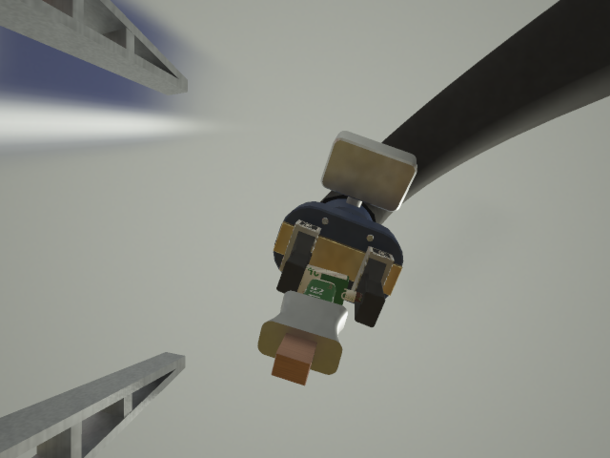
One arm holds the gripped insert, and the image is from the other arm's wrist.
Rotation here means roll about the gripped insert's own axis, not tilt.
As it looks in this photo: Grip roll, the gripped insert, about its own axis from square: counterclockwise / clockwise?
counterclockwise
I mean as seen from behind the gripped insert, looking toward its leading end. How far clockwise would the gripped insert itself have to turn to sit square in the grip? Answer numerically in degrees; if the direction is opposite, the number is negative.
-6
